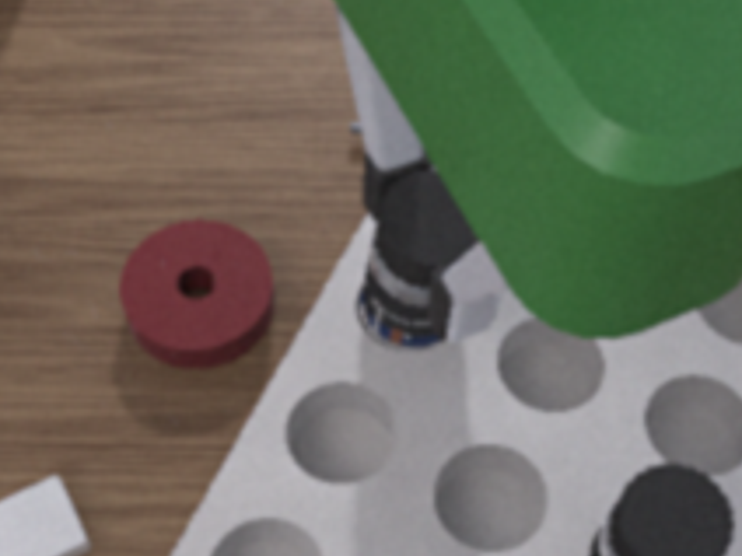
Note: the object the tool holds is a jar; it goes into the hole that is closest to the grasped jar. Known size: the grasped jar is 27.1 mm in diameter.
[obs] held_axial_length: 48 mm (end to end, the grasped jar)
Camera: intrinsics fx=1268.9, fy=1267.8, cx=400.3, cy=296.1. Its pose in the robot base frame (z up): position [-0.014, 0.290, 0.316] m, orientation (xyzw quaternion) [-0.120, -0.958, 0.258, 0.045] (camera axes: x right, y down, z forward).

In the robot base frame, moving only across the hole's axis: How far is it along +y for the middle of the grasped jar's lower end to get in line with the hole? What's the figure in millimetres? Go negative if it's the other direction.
-3
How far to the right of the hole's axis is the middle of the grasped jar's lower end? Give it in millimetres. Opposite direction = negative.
1
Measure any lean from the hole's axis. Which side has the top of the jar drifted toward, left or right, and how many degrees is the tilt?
Right, 5°
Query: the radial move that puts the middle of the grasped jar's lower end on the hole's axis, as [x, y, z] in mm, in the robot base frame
[-0.3, -2.7, 0.0]
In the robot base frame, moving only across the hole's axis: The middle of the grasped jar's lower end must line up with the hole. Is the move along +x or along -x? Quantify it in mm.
0 mm
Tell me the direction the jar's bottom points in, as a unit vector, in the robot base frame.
[0.07, -0.08, -0.99]
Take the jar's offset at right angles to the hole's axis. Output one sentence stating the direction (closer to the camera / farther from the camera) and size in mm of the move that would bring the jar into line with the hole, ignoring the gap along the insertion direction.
Move it 3 mm farther from the camera.
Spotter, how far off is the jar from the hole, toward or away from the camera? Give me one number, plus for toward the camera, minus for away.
+3 mm
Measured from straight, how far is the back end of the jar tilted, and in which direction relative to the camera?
3°, toward the camera
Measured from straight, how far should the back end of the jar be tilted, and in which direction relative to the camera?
3°, away from the camera
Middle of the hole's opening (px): (408, 305)
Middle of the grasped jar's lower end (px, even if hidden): (410, 309)
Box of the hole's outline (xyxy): [355, 260, 461, 352]
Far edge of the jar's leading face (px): (412, 271)
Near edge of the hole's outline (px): (405, 352)
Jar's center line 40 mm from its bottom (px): (430, 235)
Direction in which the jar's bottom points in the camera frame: [-0.11, 0.45, 0.89]
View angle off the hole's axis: 30°
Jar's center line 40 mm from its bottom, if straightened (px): (415, 225)
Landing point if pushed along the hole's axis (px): (410, 314)
